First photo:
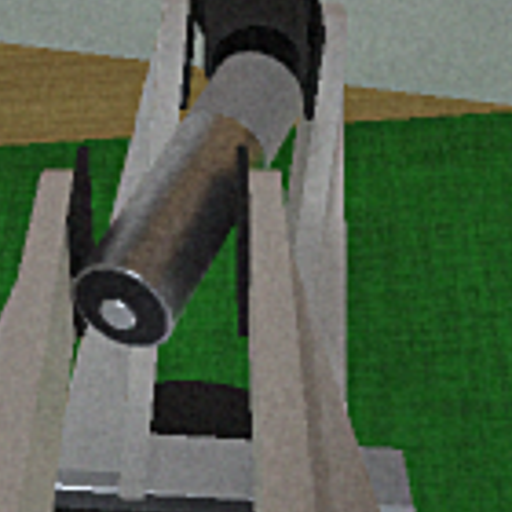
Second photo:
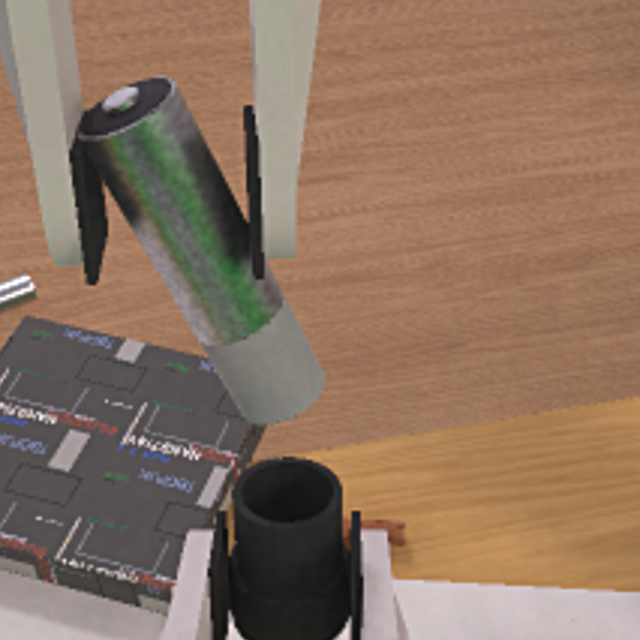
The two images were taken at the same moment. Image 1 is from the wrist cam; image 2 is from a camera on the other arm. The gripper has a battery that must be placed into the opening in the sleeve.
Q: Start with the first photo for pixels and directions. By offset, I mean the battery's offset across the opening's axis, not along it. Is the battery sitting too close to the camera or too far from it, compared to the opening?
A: Too close
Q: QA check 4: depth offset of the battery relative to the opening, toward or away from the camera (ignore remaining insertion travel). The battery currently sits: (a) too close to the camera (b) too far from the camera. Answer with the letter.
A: a
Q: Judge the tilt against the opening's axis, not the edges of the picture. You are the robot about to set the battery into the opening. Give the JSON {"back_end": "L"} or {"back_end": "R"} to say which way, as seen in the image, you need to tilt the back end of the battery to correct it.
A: {"back_end": "R"}
